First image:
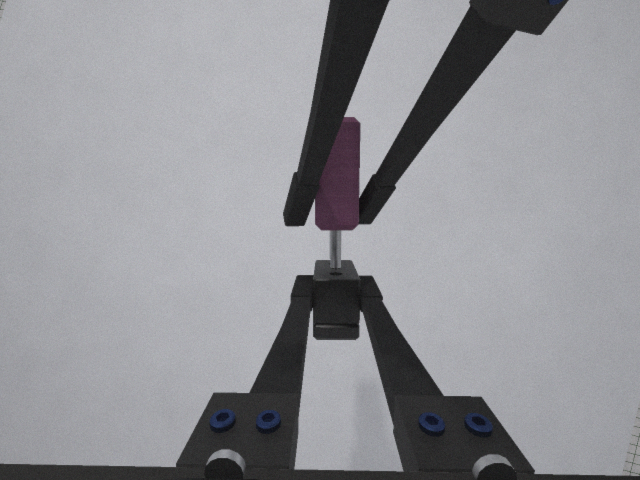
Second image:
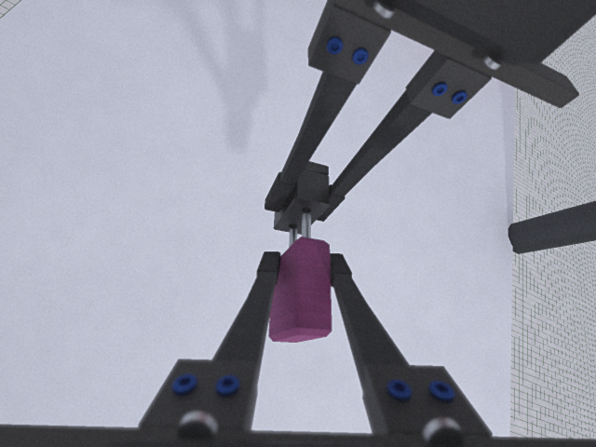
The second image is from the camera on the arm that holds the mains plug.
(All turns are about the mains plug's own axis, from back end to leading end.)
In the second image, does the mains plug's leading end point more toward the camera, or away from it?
away

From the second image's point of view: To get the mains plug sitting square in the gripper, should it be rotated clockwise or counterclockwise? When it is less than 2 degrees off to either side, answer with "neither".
counterclockwise
